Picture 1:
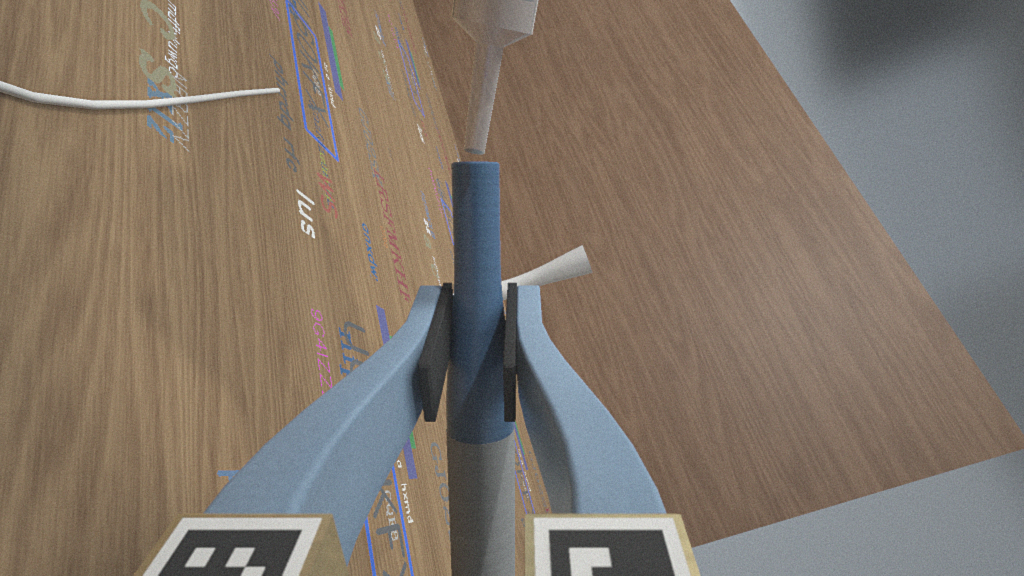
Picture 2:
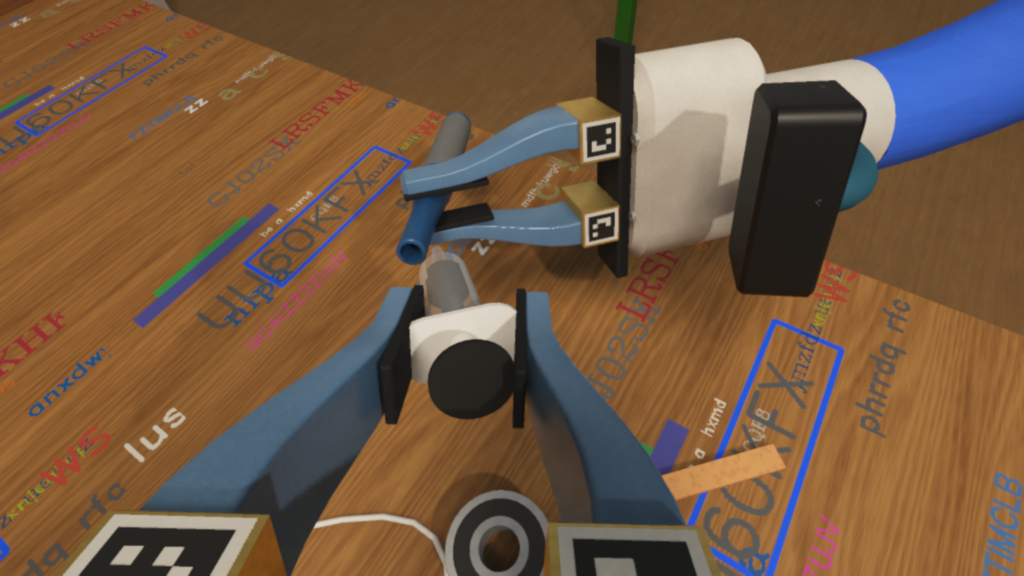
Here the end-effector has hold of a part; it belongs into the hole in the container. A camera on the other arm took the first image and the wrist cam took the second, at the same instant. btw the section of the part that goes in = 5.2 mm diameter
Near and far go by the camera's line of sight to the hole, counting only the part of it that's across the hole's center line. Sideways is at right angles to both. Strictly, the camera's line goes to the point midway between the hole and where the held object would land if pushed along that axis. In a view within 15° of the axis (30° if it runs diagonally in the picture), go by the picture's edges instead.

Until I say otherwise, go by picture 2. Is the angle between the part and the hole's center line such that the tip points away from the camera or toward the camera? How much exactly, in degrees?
Away, 17.0°
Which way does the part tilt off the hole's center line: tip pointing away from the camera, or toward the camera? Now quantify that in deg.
Away, 17.0°
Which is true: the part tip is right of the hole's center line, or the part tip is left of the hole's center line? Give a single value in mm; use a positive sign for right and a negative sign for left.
8
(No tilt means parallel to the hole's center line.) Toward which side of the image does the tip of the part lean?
Left
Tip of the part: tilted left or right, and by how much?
Left by 8.7°
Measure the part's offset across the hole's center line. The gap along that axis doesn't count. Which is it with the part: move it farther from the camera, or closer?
Move it farther from the camera, 5 mm.
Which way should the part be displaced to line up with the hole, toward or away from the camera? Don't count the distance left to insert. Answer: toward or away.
away
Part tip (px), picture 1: (474, 151)
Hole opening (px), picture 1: (475, 162)
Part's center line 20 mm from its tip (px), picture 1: (490, 40)
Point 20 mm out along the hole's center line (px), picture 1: (473, 63)
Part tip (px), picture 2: (437, 251)
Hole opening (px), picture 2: (411, 253)
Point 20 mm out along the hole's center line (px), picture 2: (399, 286)
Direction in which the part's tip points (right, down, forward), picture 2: [-0.24, -0.38, 0.89]
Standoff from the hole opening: 2 mm
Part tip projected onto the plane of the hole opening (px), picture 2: (437, 249)
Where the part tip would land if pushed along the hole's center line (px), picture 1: (474, 160)
